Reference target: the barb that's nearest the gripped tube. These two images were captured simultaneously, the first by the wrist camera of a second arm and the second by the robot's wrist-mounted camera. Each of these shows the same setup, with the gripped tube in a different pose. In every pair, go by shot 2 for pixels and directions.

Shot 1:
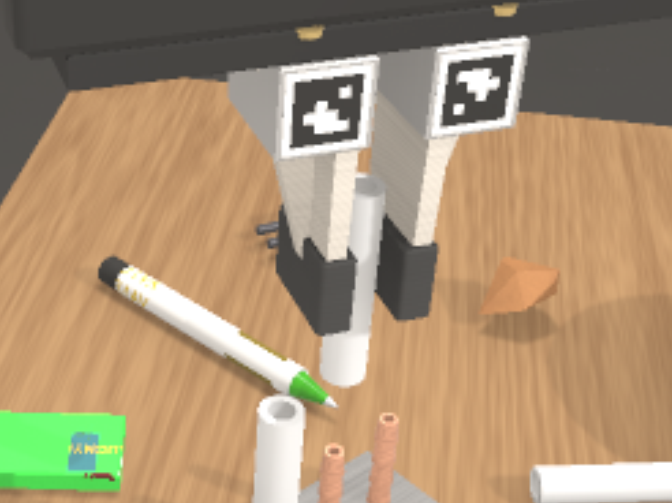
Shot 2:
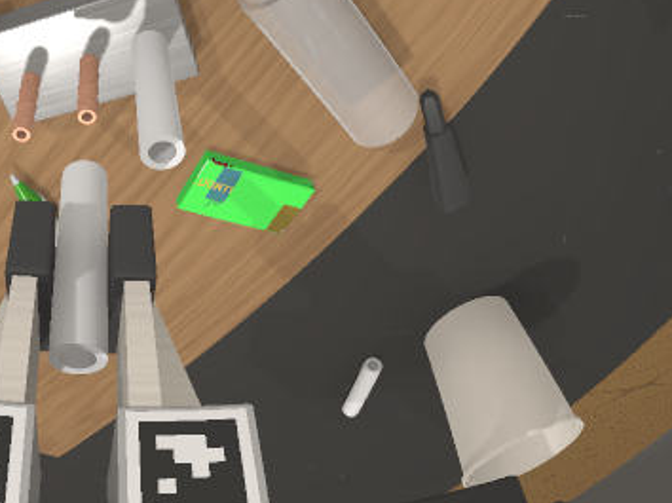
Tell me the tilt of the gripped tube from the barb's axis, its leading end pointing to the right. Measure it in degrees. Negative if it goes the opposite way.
0
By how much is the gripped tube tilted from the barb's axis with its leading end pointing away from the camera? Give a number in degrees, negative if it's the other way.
0
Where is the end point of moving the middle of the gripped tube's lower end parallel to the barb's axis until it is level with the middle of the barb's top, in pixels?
(87, 116)

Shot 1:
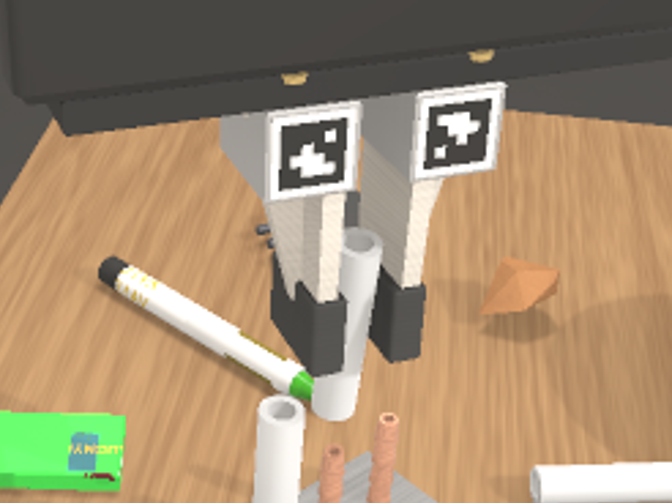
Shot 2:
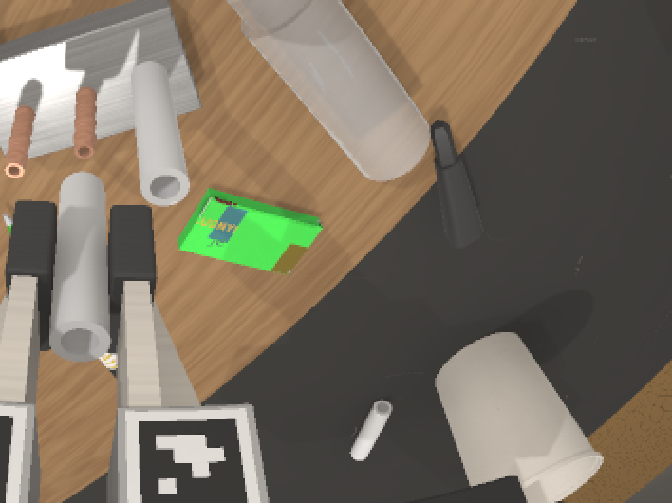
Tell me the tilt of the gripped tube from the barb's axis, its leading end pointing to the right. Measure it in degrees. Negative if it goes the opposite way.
0
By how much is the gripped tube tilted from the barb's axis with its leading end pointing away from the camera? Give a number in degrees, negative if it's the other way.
6
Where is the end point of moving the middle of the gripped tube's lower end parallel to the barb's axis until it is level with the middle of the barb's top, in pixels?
(83, 162)
